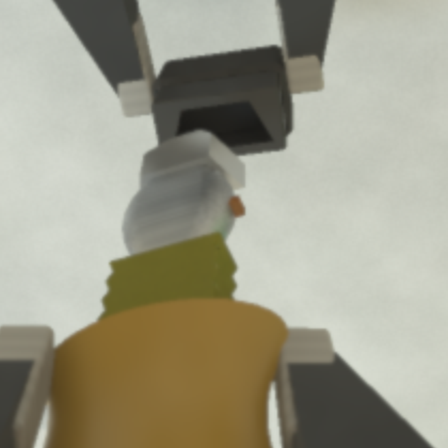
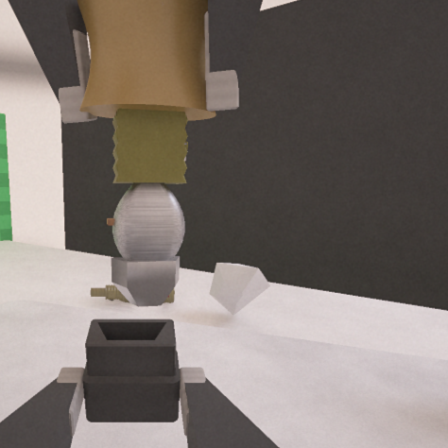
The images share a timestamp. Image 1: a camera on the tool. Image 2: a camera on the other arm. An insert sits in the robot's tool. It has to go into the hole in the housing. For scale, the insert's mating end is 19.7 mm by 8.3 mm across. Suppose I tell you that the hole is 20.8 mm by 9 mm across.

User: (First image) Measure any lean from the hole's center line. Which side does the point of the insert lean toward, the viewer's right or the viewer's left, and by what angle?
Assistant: The viewer's left, 5°
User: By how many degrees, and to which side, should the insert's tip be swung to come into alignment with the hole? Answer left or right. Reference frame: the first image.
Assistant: 5 degrees, right
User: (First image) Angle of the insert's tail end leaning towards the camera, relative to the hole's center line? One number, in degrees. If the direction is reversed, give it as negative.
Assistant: -13
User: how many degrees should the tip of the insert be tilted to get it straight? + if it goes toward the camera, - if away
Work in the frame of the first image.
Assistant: -13°
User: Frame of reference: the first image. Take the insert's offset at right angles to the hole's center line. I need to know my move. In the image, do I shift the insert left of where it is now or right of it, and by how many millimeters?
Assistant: Right of it, 5 mm
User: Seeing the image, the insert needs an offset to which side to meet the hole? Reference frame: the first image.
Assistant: The right
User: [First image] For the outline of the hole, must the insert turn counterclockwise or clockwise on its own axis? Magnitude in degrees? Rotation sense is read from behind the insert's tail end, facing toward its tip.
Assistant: 11 degrees clockwise
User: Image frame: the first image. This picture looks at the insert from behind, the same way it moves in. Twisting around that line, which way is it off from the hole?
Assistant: Counterclockwise.
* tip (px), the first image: [188, 143]
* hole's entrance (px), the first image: [218, 127]
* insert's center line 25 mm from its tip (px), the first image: [177, 231]
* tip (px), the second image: [148, 304]
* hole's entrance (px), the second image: [131, 331]
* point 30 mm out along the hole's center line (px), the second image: [129, 233]
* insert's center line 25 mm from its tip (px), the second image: [149, 213]
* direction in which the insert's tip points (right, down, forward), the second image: [-0.01, 0.99, 0.17]
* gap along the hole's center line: 9 mm
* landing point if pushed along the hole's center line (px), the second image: [148, 332]
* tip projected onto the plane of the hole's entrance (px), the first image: [193, 126]
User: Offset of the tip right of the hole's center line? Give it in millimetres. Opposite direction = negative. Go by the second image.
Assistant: 5
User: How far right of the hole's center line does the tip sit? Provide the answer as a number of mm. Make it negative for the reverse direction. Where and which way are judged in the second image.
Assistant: 5
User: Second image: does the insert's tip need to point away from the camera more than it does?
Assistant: yes
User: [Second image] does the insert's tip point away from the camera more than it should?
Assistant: no
